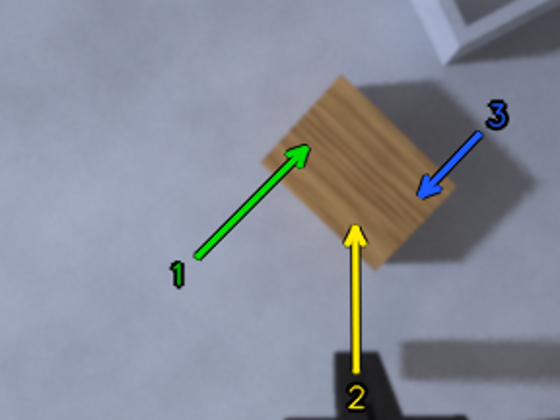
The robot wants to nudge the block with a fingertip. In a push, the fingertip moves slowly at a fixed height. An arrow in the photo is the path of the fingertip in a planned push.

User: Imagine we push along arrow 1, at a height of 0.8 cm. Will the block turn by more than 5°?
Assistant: Yes
